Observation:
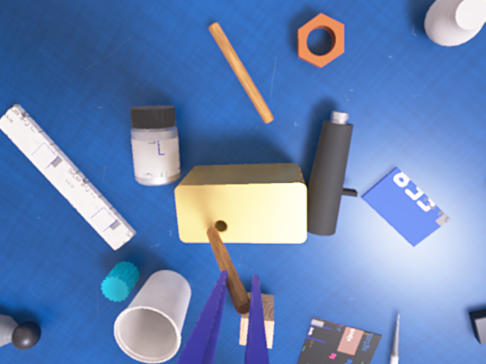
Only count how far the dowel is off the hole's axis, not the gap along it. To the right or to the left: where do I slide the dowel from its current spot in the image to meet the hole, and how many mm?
To the right, 4 mm
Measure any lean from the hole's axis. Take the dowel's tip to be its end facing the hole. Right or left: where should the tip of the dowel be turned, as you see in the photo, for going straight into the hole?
right
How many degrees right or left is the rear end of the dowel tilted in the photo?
19.8° right.
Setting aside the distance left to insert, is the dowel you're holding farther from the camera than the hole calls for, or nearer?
Farther
